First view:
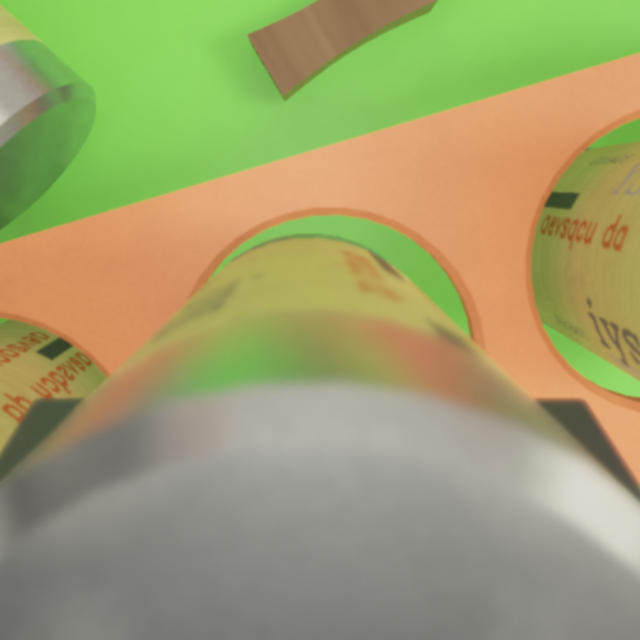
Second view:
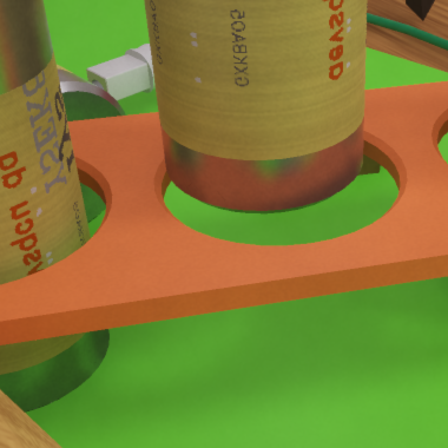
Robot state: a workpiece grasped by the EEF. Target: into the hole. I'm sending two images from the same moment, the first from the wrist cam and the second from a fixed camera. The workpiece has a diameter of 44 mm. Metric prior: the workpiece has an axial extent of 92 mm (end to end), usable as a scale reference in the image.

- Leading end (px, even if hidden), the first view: (309, 354)
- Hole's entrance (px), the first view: (330, 363)
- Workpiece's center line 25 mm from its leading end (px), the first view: (309, 399)
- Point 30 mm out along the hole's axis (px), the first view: (336, 421)
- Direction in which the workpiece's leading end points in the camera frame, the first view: [0.00, -0.13, 0.99]
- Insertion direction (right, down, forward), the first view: [0.00, -0.13, 0.99]
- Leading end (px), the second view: (265, 165)
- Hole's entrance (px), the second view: (281, 173)
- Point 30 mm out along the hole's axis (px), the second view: (276, 45)
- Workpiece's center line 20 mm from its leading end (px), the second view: (261, 83)
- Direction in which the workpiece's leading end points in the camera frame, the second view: [-0.01, 0.80, 0.61]
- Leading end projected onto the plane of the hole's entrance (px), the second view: (265, 169)
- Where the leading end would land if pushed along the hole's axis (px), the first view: (309, 353)
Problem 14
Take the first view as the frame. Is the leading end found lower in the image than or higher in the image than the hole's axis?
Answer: Higher
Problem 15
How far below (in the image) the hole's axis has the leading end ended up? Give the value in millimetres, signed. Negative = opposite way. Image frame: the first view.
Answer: -2
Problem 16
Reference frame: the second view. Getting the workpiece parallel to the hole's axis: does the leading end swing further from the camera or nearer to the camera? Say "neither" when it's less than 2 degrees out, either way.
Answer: neither
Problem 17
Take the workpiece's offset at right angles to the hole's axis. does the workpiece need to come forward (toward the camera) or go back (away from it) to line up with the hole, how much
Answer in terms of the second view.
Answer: forward, 2 mm
